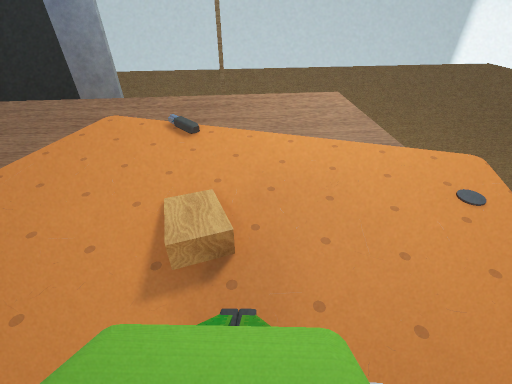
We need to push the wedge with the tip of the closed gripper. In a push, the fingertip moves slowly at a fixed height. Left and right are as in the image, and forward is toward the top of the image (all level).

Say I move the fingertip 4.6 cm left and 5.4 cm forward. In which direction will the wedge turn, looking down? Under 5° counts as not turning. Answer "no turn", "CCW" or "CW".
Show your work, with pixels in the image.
The push goes from (238, 316) to (171, 234).
In the image, it goes mostly up.
The center of mass is at (196, 224).
The push's line passes left of the center of mass.
Pushing up, left of the center of mass, turns it clockwise.
Answer: CW

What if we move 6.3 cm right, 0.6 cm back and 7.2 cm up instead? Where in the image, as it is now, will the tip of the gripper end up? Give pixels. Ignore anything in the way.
(435, 206)

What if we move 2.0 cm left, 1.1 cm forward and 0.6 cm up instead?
(200, 287)
